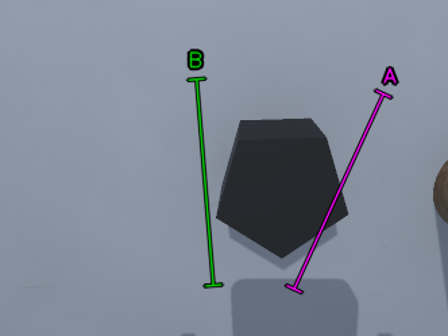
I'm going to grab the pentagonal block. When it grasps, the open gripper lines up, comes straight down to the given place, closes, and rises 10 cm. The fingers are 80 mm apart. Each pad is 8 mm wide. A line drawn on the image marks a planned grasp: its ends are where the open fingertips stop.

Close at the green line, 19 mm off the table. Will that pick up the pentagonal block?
No.
